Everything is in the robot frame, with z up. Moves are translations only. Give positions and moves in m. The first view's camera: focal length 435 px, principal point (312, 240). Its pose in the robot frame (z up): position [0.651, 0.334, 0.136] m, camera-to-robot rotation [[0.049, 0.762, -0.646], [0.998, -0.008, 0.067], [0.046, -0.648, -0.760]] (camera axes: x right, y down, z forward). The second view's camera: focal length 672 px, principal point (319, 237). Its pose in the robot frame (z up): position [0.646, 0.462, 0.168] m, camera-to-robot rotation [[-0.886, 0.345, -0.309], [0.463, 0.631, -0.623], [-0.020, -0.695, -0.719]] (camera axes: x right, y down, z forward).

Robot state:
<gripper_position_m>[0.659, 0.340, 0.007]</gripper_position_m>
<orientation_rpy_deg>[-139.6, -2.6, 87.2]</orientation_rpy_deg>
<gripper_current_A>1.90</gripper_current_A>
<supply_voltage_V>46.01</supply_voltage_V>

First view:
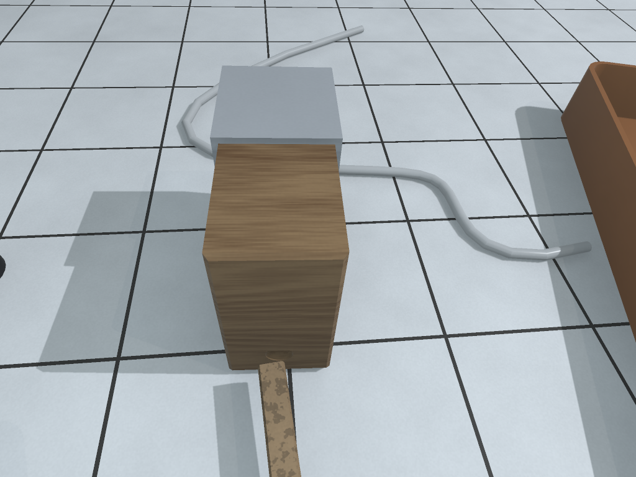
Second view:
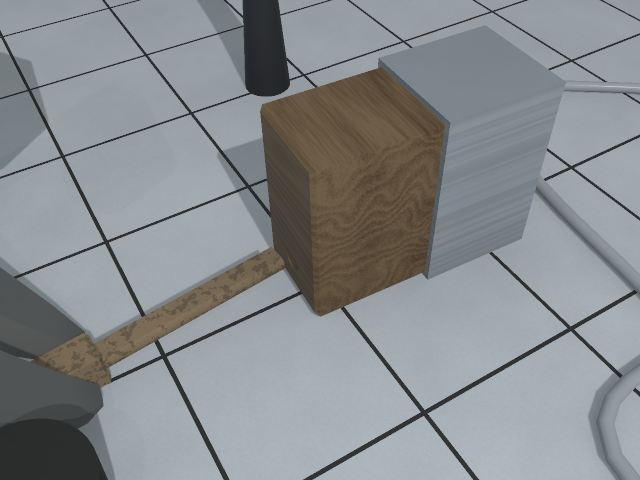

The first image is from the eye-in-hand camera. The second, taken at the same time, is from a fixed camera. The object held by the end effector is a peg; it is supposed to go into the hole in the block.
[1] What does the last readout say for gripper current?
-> 1.90 A
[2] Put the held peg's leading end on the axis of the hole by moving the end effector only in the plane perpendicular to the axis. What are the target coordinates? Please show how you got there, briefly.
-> Now at [0.659, 0.340, 0.007]
Move by [0.000, 0.002, 0.000]
x: 0.659 + 0.000 = 0.659
y: 0.340 + 0.002 = 0.342
z: 0.007 + 0.000 = 0.007
Answer: [0.659, 0.342, 0.007]
